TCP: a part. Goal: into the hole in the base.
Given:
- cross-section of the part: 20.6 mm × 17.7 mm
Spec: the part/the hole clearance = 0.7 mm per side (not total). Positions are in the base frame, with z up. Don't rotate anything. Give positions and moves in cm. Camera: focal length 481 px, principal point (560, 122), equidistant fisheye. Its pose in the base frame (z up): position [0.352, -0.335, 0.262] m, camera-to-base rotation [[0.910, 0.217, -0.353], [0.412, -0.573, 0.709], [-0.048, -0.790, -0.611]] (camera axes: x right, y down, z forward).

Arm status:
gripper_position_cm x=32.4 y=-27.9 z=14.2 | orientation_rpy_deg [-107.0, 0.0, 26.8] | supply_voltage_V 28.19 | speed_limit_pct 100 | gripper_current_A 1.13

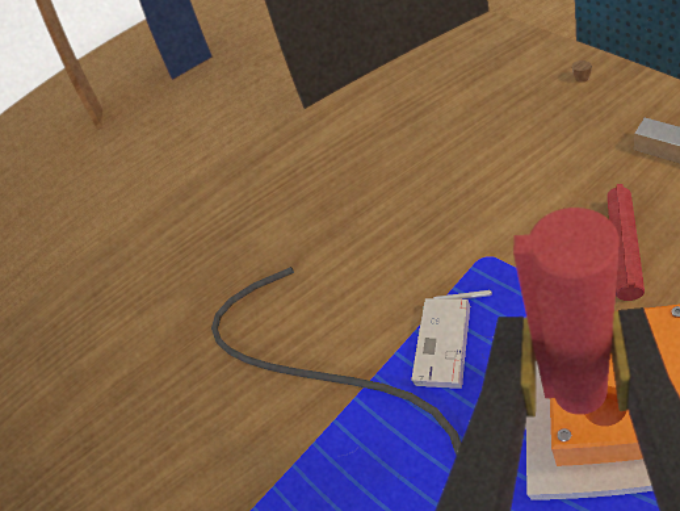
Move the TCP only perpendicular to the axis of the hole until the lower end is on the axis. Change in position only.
x=0.5 y=1.2 z=0.0
